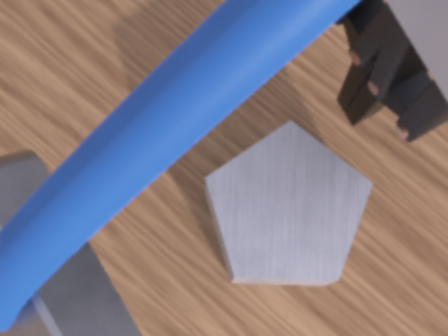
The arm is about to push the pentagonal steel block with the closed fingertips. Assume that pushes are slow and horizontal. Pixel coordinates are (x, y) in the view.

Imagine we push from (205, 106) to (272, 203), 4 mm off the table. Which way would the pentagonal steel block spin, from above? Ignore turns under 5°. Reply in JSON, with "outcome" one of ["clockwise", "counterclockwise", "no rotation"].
{"outcome": "no rotation"}
